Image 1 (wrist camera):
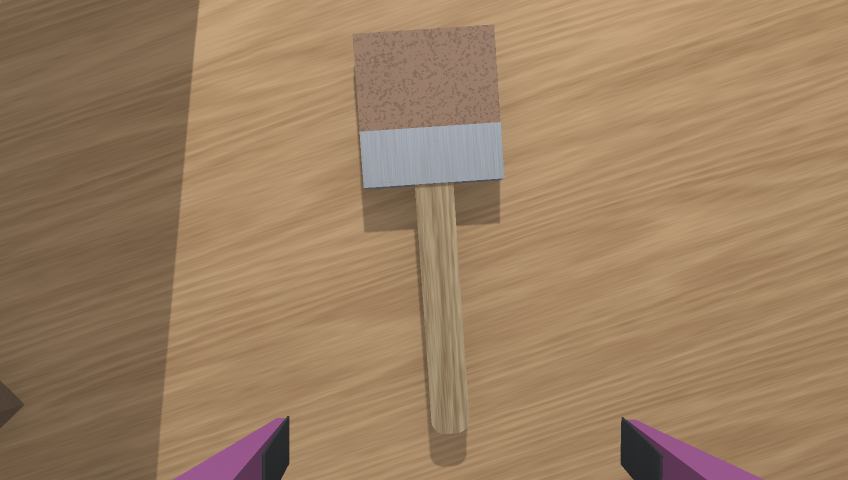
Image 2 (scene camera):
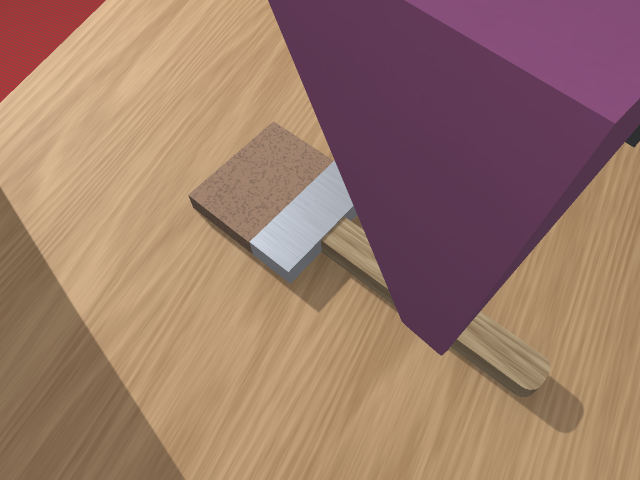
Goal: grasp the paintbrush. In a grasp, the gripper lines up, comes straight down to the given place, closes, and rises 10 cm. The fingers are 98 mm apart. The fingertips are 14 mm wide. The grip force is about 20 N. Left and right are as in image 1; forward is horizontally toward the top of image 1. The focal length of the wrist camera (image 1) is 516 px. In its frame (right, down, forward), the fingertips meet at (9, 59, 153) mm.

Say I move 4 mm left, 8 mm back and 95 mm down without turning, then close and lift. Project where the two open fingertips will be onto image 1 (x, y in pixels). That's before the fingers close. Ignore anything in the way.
(329, 372) and (533, 373)

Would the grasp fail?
No.

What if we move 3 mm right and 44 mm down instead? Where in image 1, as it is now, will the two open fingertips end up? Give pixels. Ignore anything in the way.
(325, 390) and (581, 391)

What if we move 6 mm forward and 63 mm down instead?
(327, 360) and (561, 361)

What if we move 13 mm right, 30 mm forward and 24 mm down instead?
(343, 323) and (630, 324)

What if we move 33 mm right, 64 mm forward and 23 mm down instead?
(403, 221) and (693, 223)

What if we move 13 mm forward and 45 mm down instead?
(318, 354) and (575, 356)
